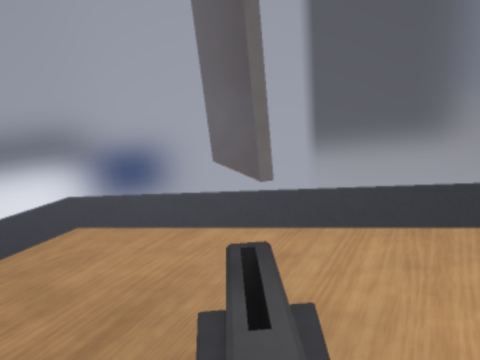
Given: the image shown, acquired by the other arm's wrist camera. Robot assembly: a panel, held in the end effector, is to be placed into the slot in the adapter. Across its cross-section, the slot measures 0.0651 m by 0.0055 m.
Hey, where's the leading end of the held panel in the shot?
(236, 168)

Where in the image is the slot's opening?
(252, 279)

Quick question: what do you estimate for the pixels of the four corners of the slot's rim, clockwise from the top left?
(240, 247), (255, 246), (271, 329), (248, 331)

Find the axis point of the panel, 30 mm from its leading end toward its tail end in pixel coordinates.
(223, 49)

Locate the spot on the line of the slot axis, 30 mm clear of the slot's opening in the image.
(245, 175)

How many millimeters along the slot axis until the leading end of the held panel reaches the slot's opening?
30.1 mm

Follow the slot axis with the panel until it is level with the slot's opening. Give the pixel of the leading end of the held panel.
(244, 266)

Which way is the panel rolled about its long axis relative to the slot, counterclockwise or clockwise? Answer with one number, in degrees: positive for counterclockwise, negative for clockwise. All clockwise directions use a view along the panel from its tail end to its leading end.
11.7

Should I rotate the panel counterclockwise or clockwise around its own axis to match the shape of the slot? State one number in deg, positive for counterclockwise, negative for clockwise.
-11.7

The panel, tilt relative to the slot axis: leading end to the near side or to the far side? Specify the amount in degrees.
near side, 1.0°

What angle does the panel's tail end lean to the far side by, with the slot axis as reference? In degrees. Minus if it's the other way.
1.0

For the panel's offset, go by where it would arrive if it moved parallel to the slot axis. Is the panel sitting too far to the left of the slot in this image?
Yes

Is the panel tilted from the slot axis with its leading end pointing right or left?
right

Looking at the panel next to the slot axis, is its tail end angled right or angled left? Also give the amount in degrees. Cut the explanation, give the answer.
left, 2.2°

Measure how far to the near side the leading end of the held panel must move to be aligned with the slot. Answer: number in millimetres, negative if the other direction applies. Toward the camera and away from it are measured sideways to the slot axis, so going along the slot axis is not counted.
12.2

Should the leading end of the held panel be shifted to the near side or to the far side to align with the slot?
near side
